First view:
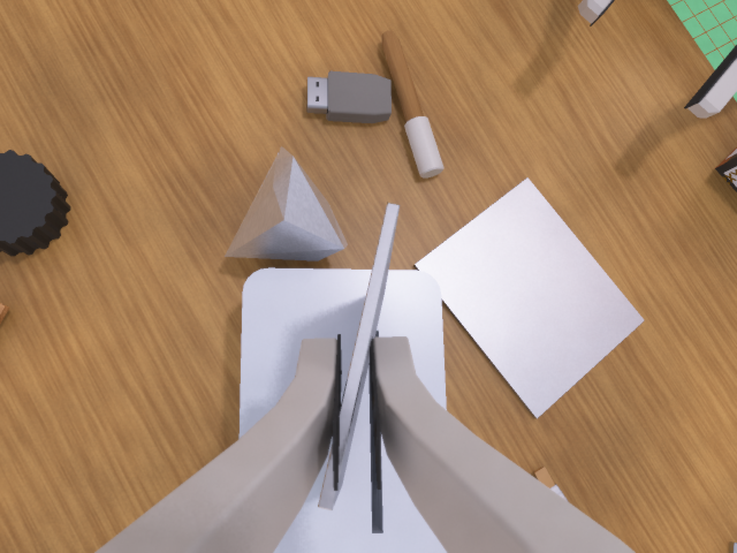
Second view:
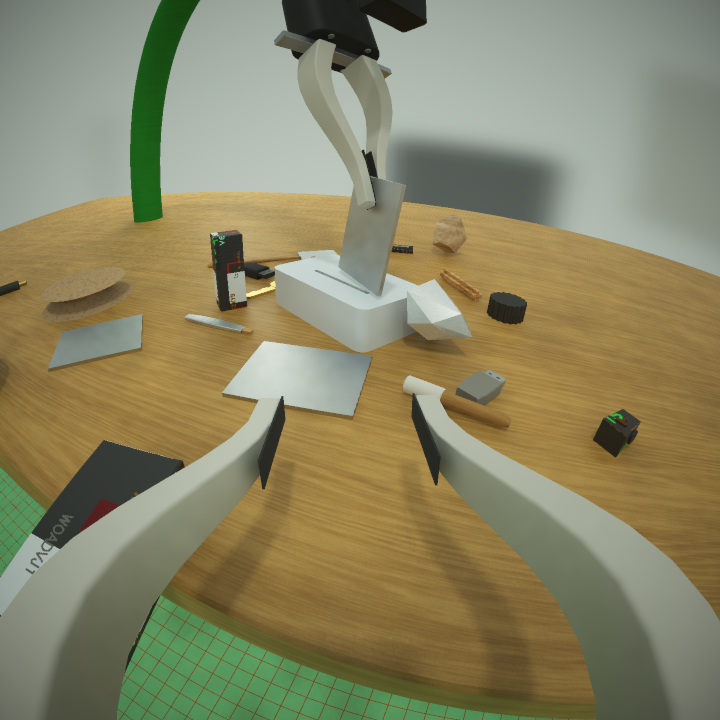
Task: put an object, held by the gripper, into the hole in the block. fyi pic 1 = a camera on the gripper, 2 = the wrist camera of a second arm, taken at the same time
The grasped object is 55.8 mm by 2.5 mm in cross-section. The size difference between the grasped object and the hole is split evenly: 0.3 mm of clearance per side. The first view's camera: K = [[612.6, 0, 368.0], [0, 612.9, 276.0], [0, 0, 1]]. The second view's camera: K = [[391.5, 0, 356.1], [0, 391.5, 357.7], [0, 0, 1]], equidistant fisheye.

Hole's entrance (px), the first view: [375, 428]
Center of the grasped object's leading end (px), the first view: [360, 383]
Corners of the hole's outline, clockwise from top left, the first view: [368, 329], [378, 329], [383, 533], [372, 533]
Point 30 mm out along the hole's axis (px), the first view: [396, 432]
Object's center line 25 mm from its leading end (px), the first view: [360, 373]
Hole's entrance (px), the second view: [340, 280]
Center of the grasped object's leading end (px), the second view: [357, 280]
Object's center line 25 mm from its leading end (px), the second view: [365, 243]
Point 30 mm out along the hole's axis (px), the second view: [341, 237]
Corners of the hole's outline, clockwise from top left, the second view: [313, 270], [317, 269], [370, 293], [366, 294]
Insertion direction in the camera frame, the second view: [-0.04, 0.86, 0.52]
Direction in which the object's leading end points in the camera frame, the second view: [-0.19, 0.86, 0.47]
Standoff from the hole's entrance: 3.0 mm
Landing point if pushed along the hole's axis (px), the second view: [357, 284]
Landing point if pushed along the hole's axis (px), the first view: [358, 383]

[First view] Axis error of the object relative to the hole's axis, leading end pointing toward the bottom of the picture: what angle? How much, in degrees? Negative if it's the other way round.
3.4

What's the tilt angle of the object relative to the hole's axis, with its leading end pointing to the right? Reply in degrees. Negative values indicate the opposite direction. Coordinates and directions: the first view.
8.1

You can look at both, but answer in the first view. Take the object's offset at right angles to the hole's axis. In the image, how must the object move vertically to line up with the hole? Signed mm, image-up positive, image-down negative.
-12.5 mm

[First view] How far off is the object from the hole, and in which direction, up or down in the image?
12.5 mm up

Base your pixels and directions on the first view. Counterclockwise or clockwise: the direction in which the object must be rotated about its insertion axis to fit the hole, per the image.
counterclockwise

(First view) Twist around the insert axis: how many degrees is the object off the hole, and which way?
13.9°, clockwise

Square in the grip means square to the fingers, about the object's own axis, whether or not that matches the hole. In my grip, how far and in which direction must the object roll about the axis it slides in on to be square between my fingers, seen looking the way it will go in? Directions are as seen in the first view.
13.9° counterclockwise

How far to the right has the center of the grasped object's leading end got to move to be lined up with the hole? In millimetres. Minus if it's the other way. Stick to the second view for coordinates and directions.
-11.7

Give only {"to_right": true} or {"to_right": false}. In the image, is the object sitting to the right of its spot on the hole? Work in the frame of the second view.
{"to_right": true}
